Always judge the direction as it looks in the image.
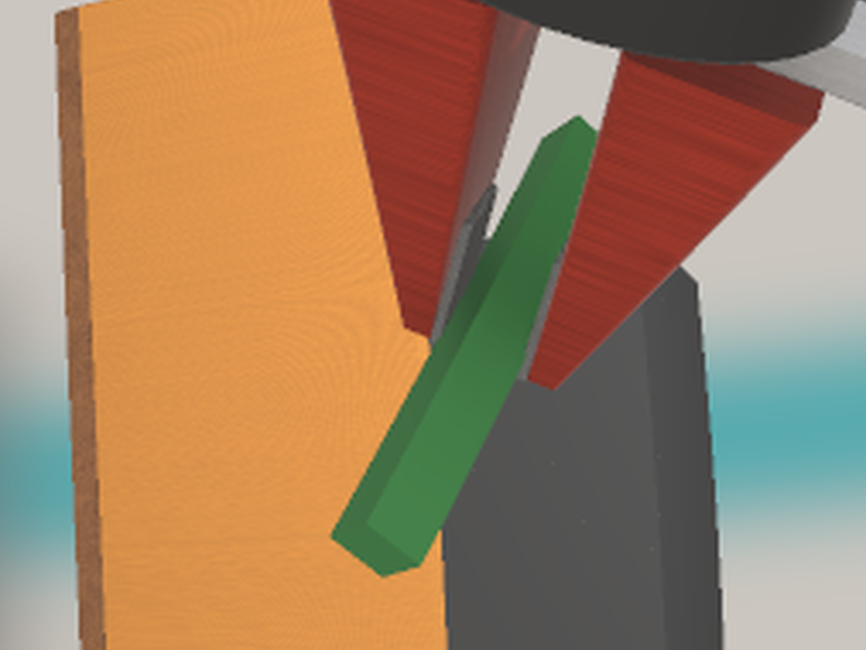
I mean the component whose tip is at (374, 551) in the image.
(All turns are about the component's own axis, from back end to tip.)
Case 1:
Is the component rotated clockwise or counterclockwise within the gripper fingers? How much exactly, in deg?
30 deg clockwise
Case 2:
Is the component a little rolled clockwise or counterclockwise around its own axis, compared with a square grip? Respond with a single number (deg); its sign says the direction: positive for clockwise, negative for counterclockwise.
30
